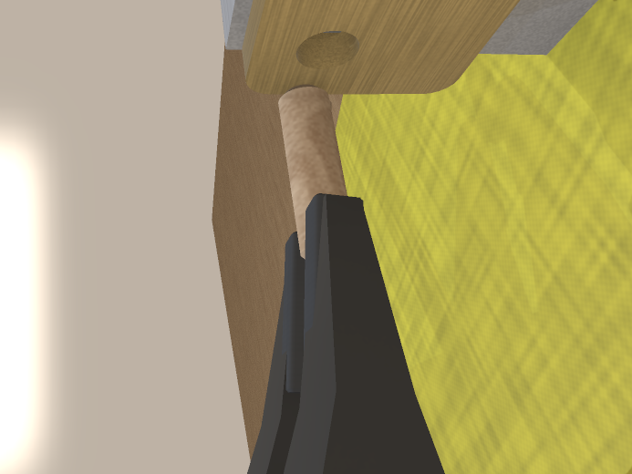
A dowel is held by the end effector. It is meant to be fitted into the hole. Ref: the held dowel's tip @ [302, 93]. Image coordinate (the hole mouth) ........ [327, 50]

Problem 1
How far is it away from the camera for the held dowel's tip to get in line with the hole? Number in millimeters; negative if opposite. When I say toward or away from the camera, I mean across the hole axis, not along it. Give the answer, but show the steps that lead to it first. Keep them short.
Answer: Tip at [302, 93], hole at [327, 50]
Gap along the axis ≈ 0.2 mm
Pushed straight in, it lands at [302, 93]
Its miss has a component of 37.0 px away from the camera
Scale that way ≈ 2.58 px/mm
Offset = 37.0 / 2.58 = 14.3 mm
=> -14.3

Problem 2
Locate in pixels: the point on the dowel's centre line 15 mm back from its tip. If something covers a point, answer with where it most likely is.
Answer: [312, 154]

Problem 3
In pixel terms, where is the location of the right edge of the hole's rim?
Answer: [359, 45]

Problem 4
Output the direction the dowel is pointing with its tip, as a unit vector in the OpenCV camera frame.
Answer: [-0.15, -0.89, 0.42]
